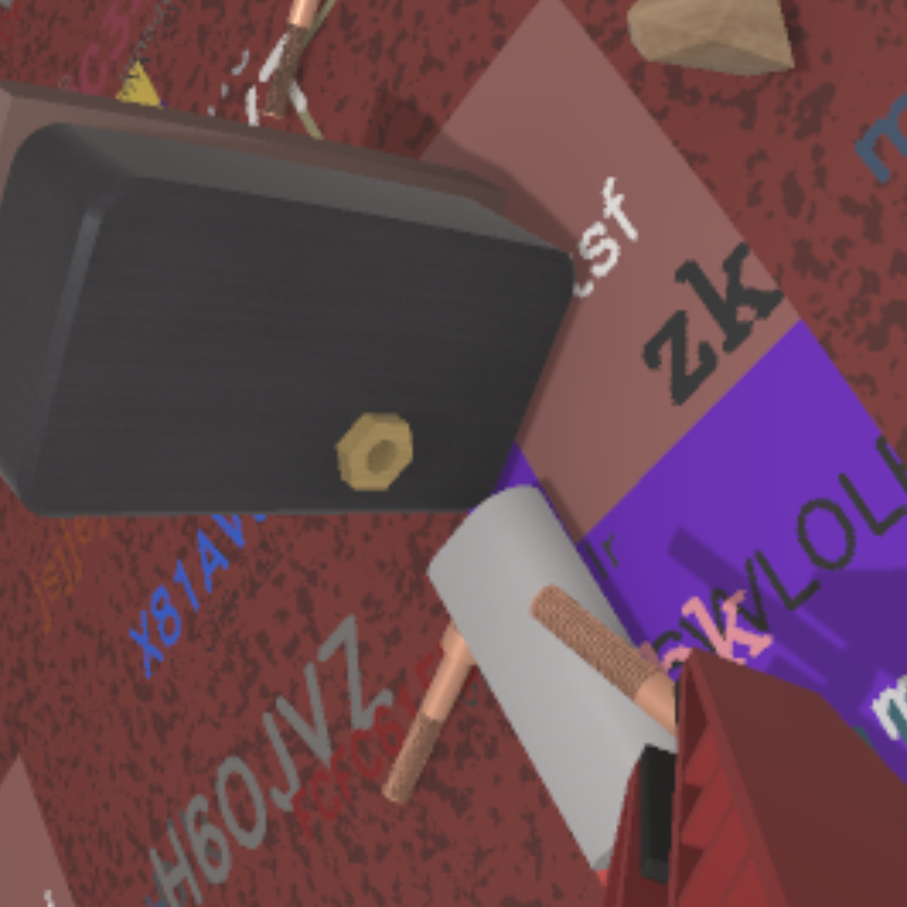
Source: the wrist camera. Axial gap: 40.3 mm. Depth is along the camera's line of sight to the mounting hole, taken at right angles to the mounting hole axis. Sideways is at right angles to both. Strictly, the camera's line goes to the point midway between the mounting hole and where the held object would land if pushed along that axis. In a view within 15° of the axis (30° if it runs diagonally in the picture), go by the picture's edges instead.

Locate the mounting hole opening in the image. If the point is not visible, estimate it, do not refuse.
(381, 456)

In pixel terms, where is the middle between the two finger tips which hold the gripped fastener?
(722, 737)

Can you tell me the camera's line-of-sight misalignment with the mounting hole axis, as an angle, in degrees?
47 deg

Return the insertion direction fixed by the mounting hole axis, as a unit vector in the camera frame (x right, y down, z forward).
[-0.64, -0.54, 0.55]

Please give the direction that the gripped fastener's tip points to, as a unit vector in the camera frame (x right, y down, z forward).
[-0.65, -0.55, 0.52]

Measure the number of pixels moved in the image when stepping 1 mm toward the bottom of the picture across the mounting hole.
7.0

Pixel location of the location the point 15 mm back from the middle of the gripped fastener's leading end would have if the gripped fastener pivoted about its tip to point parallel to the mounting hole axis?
(625, 668)

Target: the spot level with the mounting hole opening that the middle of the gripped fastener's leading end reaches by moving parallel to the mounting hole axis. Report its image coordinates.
(360, 449)

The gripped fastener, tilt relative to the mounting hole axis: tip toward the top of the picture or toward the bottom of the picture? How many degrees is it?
0 deg

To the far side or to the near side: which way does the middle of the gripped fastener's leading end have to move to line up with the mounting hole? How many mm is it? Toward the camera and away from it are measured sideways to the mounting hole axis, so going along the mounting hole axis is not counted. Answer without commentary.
Far side, 4.2 mm

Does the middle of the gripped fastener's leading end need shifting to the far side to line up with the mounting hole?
Yes
